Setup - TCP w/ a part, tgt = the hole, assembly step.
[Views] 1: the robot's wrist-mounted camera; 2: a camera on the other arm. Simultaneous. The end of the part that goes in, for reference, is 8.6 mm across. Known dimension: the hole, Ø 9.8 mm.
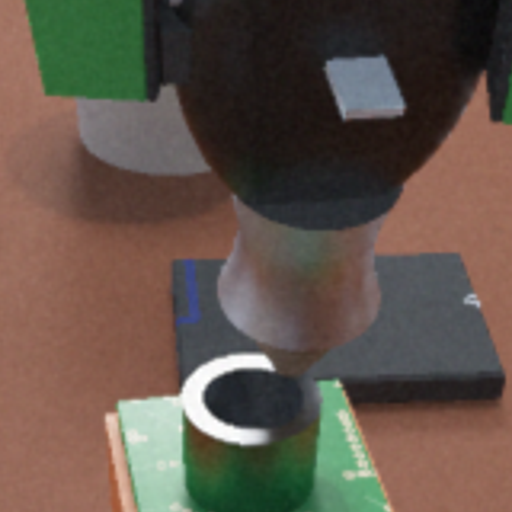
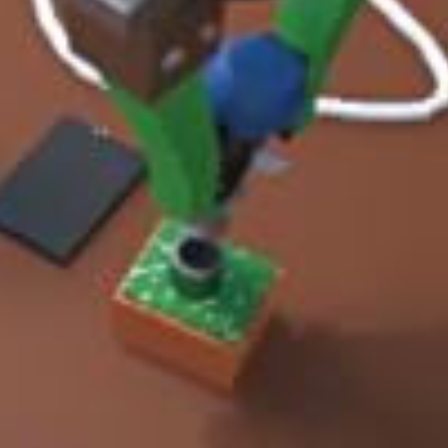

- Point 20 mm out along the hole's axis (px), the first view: [261, 204]
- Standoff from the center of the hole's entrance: 0.9 mm
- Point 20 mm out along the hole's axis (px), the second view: [206, 200]
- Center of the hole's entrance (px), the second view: [198, 253]

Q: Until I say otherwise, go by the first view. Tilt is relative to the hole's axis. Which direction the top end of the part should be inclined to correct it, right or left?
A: It should be inclined to the left.

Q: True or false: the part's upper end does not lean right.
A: false
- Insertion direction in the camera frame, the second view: [-0.01, 0.57, 0.82]
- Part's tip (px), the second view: [192, 232]

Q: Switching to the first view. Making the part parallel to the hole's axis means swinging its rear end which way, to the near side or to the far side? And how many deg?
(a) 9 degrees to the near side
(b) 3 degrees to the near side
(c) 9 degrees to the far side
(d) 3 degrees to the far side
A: c

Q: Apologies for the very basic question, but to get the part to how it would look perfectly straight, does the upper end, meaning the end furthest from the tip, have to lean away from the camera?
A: Yes
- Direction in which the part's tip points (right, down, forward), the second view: [-0.15, 0.49, 0.86]
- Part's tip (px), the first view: [289, 362]
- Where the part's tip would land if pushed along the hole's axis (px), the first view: [289, 369]

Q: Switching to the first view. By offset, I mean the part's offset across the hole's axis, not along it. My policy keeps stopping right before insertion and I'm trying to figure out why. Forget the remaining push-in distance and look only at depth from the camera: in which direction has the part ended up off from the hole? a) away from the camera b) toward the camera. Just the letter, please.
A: a
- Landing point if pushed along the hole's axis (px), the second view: [191, 234]
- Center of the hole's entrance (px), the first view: [252, 397]
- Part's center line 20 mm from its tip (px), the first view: [312, 191]
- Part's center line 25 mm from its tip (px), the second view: [218, 172]

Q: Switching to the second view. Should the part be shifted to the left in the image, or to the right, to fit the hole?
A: It should be shifted to the right.

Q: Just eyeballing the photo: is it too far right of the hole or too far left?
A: It's too far left.
